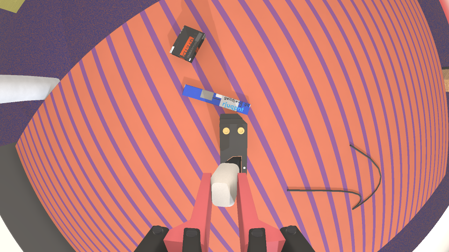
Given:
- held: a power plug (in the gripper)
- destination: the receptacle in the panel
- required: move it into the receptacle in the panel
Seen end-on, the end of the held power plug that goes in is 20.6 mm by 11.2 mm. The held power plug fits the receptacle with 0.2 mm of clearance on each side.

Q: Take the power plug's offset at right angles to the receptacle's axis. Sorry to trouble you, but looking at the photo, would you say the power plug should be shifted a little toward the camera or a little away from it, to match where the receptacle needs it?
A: away
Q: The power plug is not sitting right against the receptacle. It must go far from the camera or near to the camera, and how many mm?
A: Far from the camera, by 2 mm.
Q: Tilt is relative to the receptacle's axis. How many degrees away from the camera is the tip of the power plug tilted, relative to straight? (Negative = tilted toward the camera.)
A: 3.4°
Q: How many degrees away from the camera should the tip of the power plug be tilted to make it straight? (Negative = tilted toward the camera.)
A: -3.4°
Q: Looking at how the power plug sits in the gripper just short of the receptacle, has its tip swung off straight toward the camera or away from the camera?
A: Its tip has swung 3.4° away from the camera.
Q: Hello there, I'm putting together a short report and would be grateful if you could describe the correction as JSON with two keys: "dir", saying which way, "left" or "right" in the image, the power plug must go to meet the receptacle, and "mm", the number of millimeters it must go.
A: {"dir": "right", "mm": 3}
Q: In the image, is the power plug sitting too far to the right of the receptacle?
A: No
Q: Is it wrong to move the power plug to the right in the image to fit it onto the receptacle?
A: No
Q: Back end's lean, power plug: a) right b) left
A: b
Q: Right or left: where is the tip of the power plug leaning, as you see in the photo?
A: right
